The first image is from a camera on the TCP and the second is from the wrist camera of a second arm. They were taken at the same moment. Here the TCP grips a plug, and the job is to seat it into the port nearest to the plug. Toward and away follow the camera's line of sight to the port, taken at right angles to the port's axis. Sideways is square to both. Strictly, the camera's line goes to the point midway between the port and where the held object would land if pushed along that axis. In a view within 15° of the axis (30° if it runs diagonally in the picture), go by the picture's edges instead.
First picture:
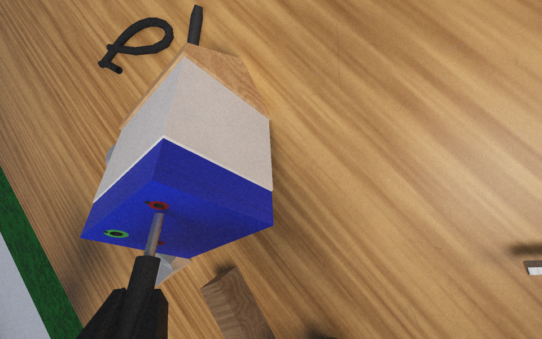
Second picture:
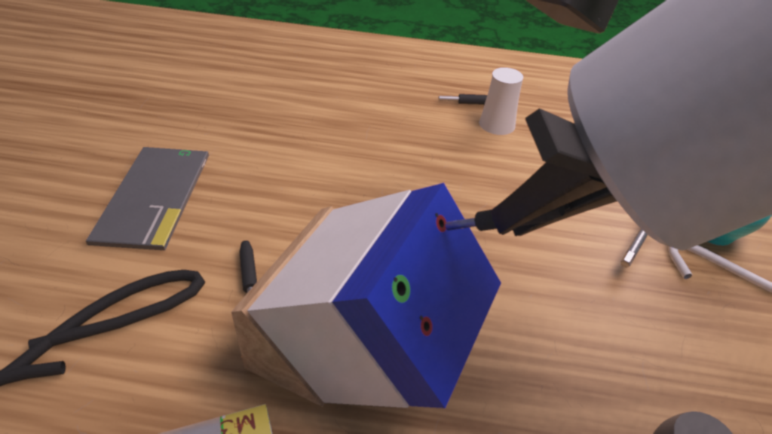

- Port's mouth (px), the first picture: [158, 205]
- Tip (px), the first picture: [160, 213]
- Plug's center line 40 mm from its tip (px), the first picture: [130, 328]
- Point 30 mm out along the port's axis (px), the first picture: [140, 284]
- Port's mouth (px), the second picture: [441, 223]
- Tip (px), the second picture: [447, 226]
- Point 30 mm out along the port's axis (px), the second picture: [499, 212]
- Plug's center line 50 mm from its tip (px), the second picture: [548, 210]
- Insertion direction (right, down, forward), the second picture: [-0.75, 0.16, 0.64]
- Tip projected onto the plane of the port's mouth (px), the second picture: [442, 227]
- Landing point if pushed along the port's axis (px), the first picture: [161, 207]
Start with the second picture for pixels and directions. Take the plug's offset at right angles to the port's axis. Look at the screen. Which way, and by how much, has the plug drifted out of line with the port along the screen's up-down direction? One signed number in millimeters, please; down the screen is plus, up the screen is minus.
+2 mm
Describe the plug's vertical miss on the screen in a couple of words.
Too far down
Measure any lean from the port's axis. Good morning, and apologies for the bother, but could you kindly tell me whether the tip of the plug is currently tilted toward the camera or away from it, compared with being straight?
Away
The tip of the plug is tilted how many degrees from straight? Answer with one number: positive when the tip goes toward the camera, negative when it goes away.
-3°
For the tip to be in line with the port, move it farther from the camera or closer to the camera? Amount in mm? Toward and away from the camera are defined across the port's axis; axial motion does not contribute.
0 mm
